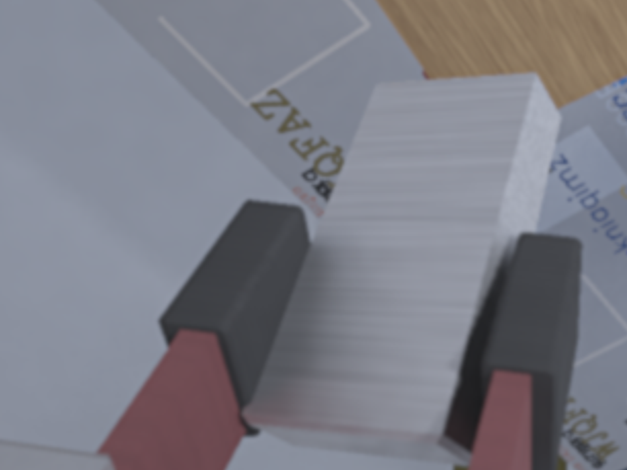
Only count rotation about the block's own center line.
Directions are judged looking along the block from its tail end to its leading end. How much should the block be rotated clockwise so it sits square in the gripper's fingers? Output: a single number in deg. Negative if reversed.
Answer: +18

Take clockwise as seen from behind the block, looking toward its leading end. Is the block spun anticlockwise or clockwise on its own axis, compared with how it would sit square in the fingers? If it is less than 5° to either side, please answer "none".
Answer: anticlockwise

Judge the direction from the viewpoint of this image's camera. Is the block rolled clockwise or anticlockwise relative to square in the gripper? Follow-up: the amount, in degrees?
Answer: anticlockwise, 18°

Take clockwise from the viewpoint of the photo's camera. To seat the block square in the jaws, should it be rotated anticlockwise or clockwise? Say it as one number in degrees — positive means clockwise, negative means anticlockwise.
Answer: +18
